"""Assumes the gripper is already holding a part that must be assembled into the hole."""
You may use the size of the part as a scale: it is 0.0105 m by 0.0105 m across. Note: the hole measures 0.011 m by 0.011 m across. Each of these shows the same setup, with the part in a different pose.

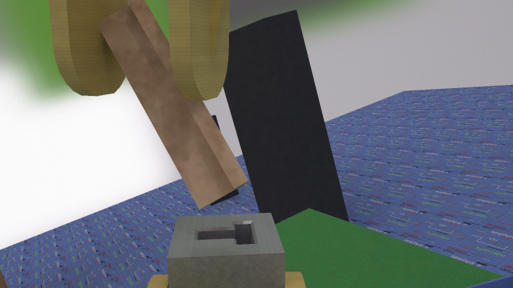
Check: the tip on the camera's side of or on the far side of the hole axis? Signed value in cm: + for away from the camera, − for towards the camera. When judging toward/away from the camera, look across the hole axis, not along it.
-0.19
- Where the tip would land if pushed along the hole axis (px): (226, 236)

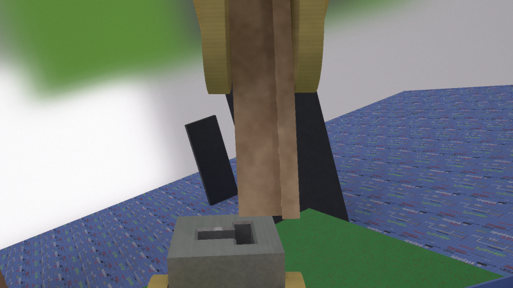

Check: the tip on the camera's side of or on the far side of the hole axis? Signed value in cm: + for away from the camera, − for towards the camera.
-0.64
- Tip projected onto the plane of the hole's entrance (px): (269, 245)

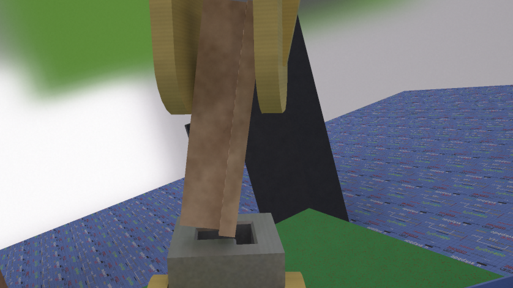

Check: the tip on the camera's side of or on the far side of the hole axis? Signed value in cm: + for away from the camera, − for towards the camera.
-0.07
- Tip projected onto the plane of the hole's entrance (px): (208, 234)

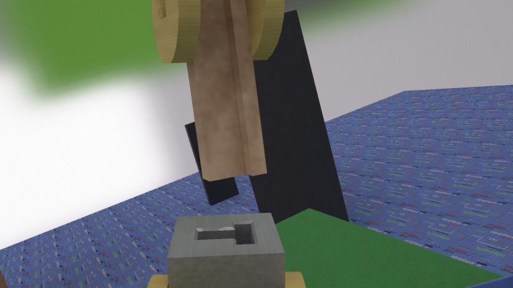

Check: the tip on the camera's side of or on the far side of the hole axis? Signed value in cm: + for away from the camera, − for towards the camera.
0.12
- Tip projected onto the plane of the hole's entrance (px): (233, 230)

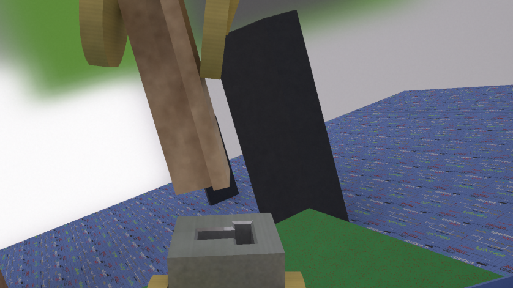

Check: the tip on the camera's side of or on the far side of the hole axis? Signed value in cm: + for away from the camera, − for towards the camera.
-0.01
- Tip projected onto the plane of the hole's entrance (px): (205, 233)

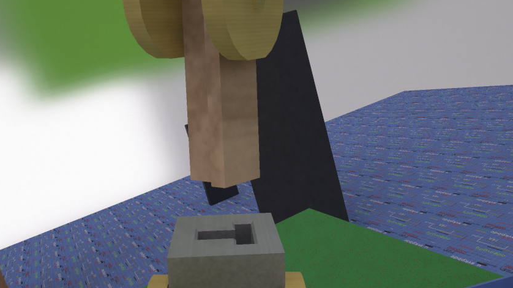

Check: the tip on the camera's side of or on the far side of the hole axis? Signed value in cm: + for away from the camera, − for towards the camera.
-0.44
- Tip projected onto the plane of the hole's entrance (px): (222, 241)

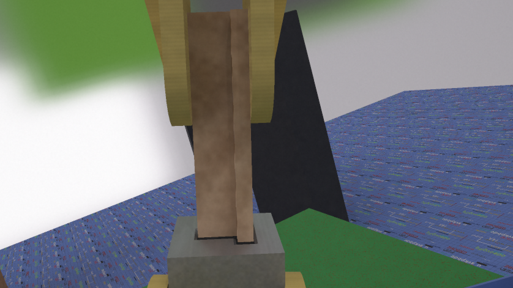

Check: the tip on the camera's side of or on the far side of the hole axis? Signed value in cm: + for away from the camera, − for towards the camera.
0.00
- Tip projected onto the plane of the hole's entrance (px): (225, 232)

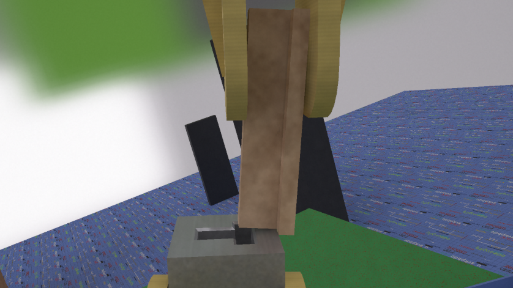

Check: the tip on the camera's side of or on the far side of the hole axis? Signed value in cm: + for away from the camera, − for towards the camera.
0.26
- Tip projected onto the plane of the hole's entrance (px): (264, 226)
